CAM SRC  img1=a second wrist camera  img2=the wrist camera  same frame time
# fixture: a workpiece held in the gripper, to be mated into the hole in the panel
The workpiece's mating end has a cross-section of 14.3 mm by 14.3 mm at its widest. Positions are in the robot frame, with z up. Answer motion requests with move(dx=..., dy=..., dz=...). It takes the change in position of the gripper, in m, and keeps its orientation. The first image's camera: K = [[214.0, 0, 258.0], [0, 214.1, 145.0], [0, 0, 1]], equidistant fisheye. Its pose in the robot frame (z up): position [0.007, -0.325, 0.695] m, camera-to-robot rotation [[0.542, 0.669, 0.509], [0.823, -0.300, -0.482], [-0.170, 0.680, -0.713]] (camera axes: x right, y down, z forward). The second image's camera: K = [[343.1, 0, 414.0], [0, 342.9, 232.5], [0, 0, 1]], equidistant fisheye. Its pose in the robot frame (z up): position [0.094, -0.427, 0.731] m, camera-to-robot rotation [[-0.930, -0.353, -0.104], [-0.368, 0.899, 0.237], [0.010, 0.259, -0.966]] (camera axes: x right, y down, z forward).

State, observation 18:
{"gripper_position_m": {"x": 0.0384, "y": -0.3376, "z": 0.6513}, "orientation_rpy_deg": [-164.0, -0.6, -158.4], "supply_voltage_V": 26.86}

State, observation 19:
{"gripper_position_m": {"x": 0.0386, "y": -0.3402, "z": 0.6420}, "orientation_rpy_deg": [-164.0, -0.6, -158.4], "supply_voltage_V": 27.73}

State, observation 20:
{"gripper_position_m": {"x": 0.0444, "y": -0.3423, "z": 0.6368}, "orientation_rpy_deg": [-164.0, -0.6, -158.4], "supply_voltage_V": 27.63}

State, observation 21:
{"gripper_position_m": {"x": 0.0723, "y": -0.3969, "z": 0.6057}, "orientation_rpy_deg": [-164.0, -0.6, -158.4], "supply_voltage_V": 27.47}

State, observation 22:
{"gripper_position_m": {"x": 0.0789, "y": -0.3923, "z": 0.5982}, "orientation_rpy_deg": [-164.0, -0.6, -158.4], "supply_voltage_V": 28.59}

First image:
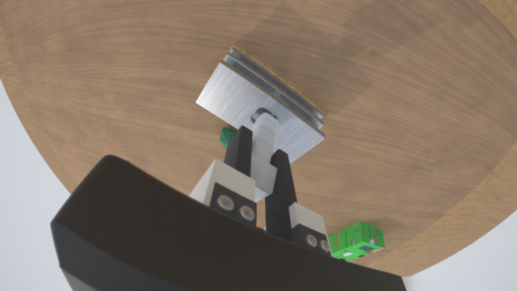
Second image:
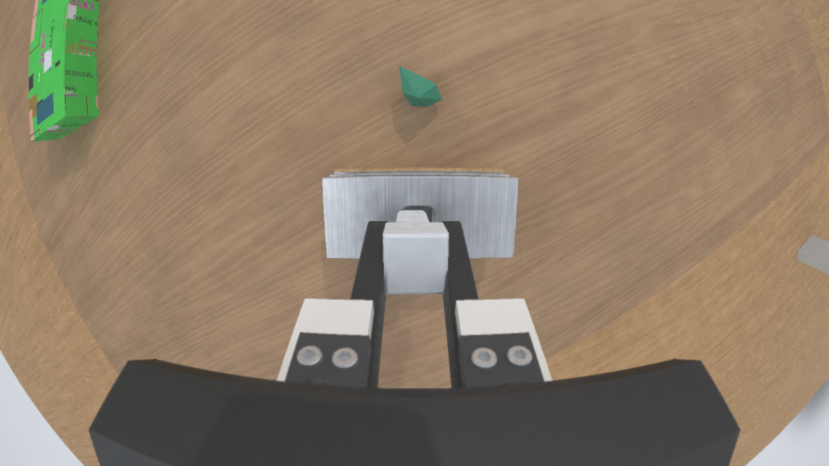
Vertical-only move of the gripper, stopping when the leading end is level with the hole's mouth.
move(dx=0.0000, dy=0.0000, dz=-0.0018)
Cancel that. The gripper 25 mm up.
move(dx=0.0000, dy=0.0000, dz=0.0250)
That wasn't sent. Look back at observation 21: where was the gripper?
{"x": 0.0723, "y": -0.3969, "z": 0.6057}
